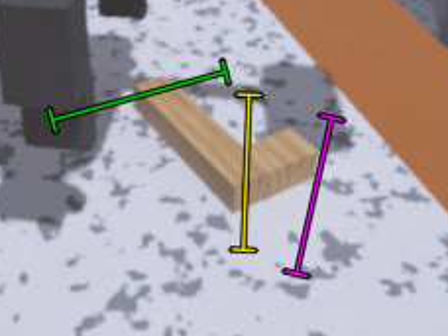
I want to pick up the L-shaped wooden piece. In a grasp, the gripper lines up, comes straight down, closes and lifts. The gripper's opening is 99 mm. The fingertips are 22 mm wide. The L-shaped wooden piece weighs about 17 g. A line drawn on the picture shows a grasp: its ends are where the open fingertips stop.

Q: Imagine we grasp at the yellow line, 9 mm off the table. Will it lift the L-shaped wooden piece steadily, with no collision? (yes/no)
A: yes
